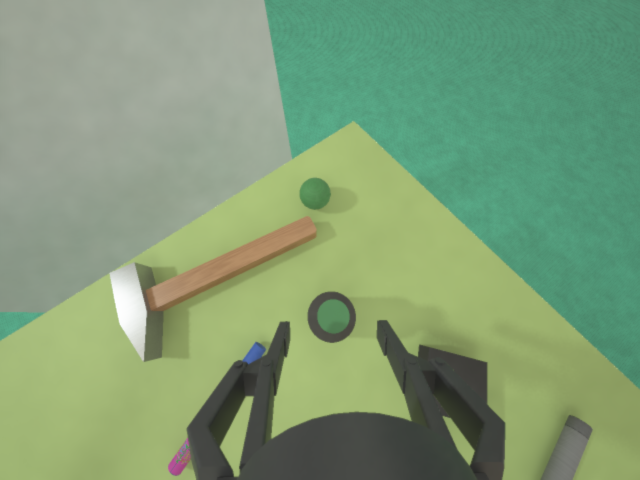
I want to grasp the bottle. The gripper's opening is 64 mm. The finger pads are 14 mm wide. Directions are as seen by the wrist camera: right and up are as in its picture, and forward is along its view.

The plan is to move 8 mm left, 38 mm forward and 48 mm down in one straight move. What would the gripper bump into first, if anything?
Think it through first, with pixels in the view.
Path of the gripper's tip: (333, 329) to (322, 365)
Height above the table: 127 mm to 75 mm
Nothing is in the way.
Answer: Nothing

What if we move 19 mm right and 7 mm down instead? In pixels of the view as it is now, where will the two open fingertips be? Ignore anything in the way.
(316, 339) and (402, 338)

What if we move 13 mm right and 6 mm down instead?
(307, 338) and (393, 337)

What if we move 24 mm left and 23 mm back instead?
(248, 344) and (348, 343)

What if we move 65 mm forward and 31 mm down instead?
(298, 334) and (360, 333)
